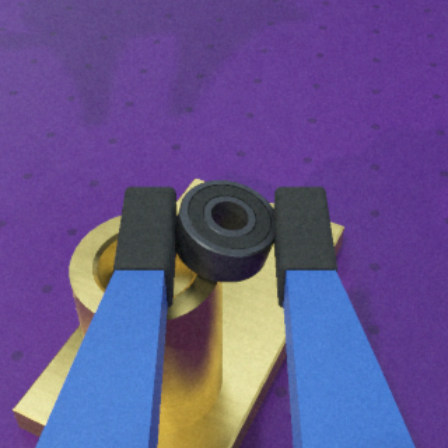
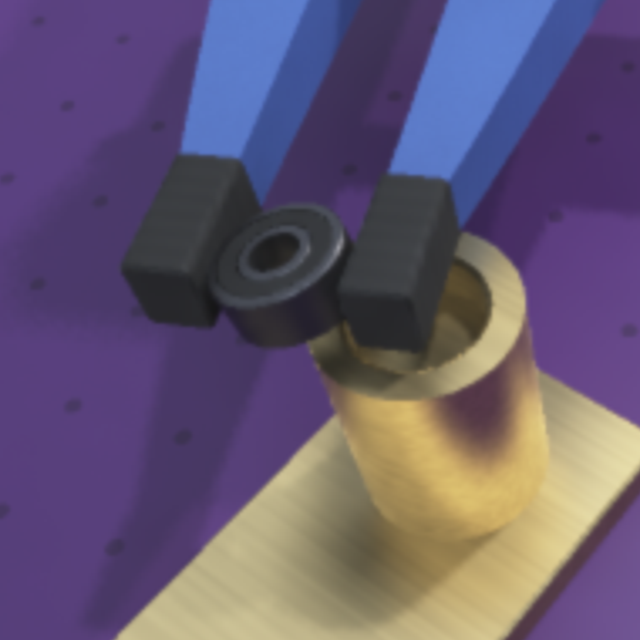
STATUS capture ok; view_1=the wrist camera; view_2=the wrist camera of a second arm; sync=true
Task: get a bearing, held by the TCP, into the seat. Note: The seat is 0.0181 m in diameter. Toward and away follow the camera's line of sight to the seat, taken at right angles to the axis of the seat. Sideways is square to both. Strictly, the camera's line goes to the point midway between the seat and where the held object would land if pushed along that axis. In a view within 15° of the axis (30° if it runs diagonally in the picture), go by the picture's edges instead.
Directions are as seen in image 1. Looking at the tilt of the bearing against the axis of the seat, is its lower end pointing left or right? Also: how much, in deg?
12.1° left
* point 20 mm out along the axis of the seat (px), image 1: x=136, y=179
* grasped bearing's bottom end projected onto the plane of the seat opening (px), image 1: x=220, y=254
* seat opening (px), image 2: x=415, y=309
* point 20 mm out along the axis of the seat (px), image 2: x=384, y=199
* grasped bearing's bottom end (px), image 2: x=300, y=295

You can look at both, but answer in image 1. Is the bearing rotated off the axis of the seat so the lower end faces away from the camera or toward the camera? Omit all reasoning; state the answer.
away

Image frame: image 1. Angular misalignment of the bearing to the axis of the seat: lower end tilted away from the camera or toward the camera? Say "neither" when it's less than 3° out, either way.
away
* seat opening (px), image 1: x=146, y=263
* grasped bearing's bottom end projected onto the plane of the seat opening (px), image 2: x=306, y=310
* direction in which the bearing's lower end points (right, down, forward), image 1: [-0.22, 0.66, 0.72]
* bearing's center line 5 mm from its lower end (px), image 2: x=282, y=267
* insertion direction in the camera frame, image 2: [0.04, 0.56, 0.83]
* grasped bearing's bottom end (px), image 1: x=220, y=243
